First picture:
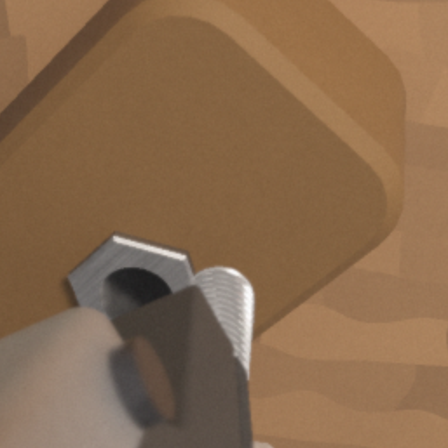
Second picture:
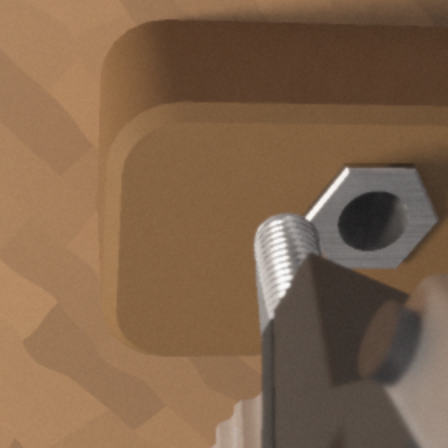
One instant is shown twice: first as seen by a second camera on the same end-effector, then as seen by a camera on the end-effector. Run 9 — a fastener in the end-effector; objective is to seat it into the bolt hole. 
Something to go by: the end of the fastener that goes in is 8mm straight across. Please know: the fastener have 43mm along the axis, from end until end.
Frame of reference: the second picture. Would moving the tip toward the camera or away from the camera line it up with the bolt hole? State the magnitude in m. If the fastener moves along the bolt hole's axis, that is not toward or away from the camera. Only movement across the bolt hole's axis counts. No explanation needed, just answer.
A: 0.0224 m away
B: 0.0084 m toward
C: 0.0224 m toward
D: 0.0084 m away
D
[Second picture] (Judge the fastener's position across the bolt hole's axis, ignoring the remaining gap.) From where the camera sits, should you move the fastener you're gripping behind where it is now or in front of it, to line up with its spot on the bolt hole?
Behind
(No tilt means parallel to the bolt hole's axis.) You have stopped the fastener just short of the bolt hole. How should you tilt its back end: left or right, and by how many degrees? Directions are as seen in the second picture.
Right, 5.5°
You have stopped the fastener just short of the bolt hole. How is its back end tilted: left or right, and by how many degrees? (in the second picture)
Left, 5.5°
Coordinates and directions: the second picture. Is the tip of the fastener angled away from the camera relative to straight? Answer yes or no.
yes
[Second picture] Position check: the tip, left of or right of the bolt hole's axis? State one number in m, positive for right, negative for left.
-0.0109
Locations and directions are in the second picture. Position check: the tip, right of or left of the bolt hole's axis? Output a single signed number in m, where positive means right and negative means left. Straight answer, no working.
-0.0109
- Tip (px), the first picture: (219, 295)
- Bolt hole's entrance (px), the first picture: (136, 299)
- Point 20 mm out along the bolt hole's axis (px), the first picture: (101, 402)
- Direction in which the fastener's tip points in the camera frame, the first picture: [0.14, -0.44, 0.89]
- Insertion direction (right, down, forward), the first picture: [0.21, -0.50, 0.84]
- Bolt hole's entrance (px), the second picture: (373, 221)
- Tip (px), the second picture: (286, 238)
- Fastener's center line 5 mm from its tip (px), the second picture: (289, 262)
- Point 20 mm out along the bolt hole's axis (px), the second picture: (414, 316)
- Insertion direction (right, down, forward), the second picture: [-0.11, -0.51, 0.85]
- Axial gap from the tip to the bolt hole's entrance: 0.0087 m
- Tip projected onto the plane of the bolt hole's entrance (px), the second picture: (275, 200)
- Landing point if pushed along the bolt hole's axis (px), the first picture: (229, 254)
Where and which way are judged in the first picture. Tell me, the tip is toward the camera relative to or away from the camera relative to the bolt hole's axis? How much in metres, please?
Toward, 0.0102 m
